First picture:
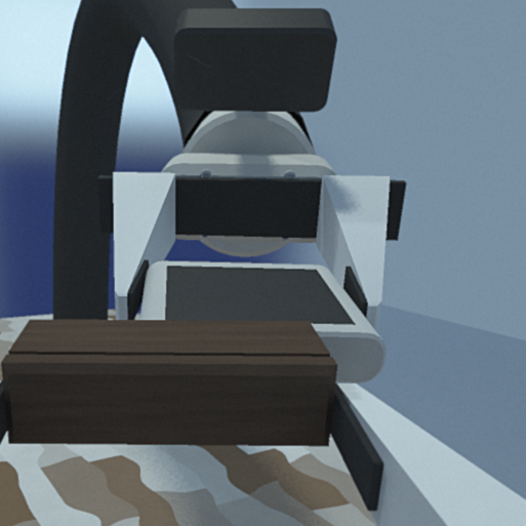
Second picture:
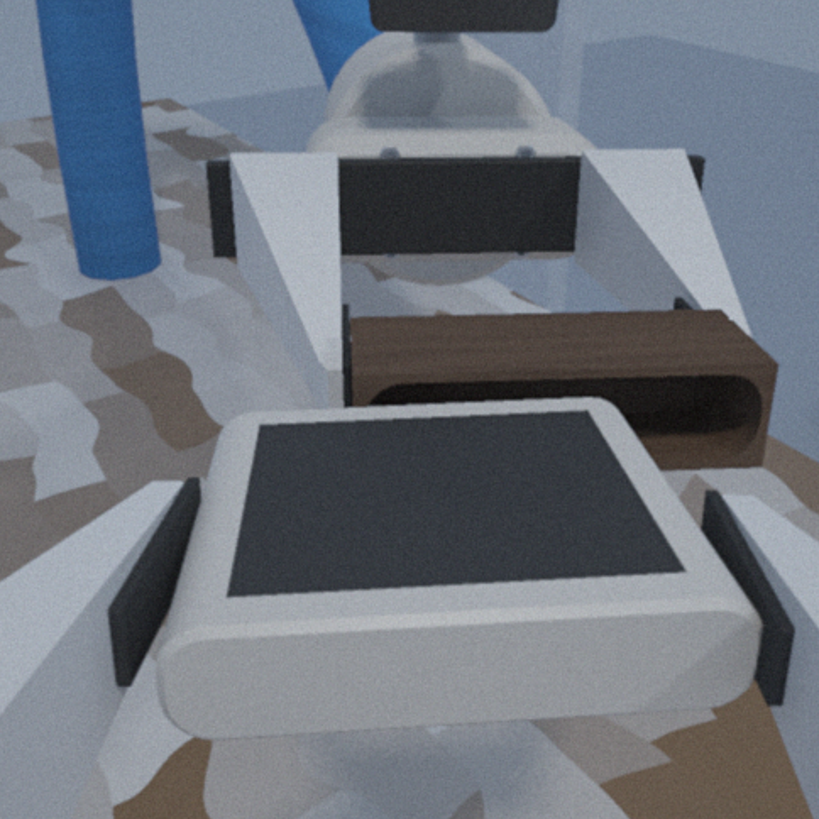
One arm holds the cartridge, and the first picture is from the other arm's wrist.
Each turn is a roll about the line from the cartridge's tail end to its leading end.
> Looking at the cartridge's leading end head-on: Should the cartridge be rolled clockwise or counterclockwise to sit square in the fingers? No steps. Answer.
counterclockwise
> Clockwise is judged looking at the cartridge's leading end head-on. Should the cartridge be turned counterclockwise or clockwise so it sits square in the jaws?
counterclockwise
